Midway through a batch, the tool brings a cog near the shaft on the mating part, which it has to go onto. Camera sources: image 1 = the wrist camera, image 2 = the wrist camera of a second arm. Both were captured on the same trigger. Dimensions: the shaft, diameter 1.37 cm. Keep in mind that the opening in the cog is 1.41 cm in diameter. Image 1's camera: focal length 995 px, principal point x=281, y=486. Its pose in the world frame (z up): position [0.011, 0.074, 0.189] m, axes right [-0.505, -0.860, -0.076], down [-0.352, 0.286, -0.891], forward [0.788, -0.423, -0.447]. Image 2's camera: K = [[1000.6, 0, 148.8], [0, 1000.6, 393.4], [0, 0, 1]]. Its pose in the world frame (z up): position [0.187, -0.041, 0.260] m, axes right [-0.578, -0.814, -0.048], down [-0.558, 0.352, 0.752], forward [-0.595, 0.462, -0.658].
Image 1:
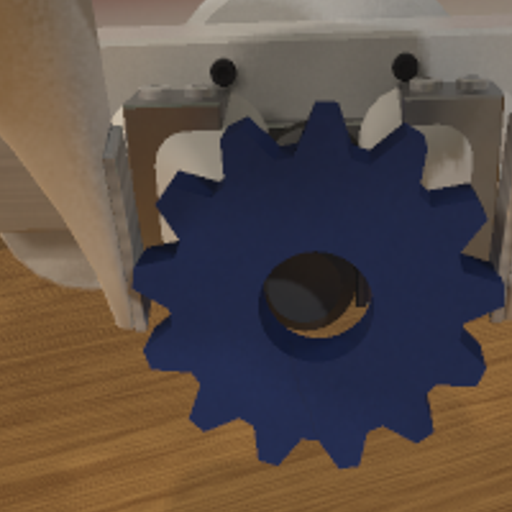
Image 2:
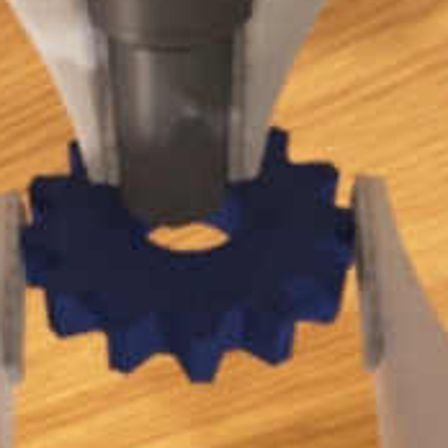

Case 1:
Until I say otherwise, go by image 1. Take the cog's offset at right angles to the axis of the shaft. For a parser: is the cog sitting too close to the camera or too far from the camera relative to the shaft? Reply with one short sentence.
It is too close to the camera.
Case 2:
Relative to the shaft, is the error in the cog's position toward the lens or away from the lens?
Toward the lens
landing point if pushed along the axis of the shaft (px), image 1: x=318, y=283
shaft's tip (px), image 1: x=304, y=287
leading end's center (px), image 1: x=318, y=286
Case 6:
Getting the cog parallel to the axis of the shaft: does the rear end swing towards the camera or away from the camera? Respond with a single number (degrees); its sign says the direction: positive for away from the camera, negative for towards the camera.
0
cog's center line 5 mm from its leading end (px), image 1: x=316, y=299
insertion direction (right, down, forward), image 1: [0.05, -0.50, 0.87]
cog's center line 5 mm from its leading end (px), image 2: x=187, y=240
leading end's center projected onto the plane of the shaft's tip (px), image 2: x=188, y=205
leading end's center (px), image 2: x=188, y=213
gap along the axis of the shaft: 1.2 mm
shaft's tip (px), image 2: x=174, y=203
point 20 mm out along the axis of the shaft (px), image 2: x=176, y=307
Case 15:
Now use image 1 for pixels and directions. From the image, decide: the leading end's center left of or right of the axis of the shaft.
right
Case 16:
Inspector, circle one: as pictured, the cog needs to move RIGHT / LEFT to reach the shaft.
Left
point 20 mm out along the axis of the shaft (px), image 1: x=298, y=344
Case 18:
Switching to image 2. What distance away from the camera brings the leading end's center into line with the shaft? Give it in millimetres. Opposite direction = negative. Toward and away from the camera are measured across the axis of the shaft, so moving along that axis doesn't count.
0.4
